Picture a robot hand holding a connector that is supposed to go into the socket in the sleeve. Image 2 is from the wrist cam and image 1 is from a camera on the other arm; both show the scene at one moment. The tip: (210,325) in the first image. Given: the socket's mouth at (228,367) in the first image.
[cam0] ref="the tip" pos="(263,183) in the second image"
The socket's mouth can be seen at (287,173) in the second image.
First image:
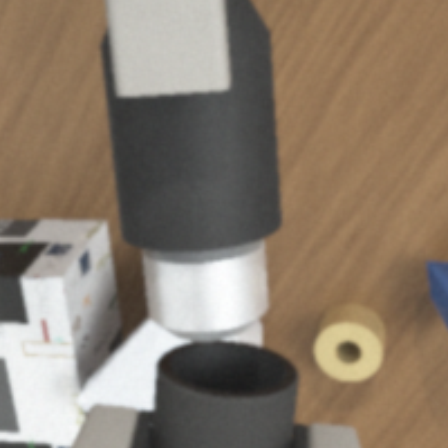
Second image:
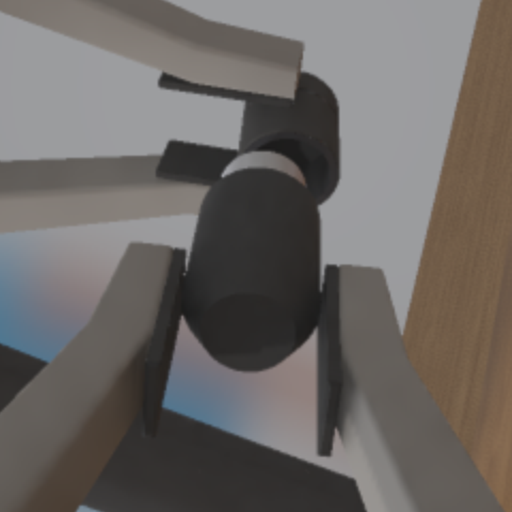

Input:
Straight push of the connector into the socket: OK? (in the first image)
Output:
No. Tilt the connector's tail end 9° right, pivoting on its tip. Shift the connector 3 mm right and 5 mm to the far side. Then guide it straight in.
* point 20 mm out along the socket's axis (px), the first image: (240,234)
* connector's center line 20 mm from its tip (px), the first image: (198,183)
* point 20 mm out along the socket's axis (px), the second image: (284,240)
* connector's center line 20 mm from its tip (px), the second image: (257,239)
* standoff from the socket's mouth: 8 mm
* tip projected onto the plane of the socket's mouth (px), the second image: (265,159)
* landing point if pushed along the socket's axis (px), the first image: (205,378)

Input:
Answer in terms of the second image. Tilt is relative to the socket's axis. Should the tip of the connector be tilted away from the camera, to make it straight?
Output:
No

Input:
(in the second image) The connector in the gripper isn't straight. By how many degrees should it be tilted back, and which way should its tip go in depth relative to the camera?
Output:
9°, tip toward the camera
